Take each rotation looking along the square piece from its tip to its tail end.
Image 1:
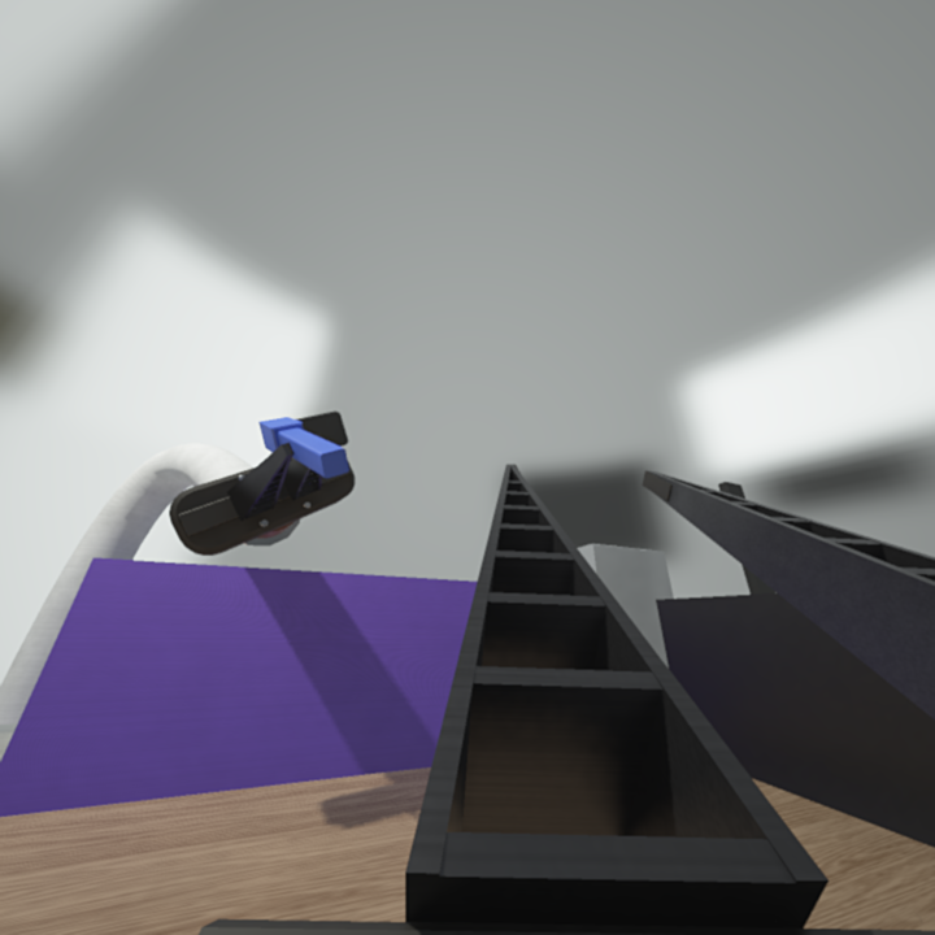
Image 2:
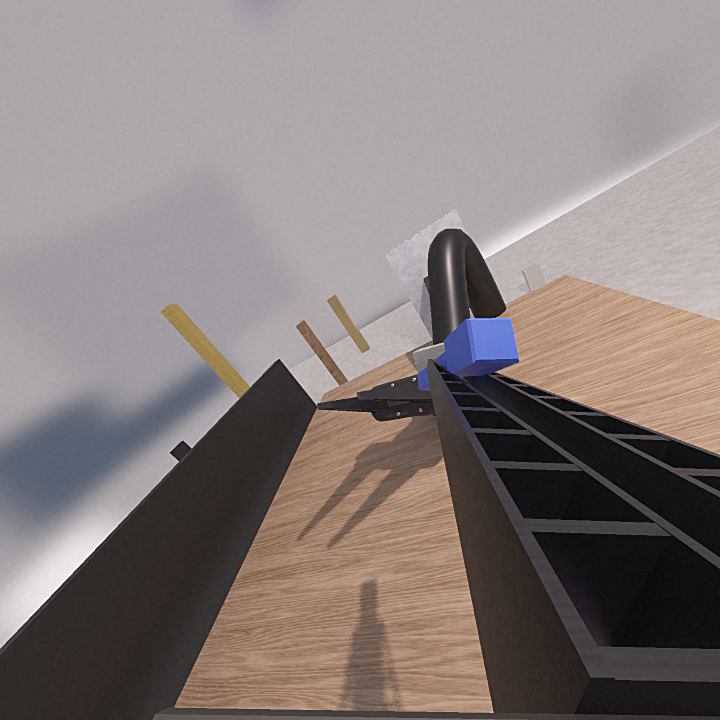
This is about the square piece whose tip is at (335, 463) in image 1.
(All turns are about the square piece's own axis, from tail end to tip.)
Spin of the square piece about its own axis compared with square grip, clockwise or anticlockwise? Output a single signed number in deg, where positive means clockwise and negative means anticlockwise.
4.5
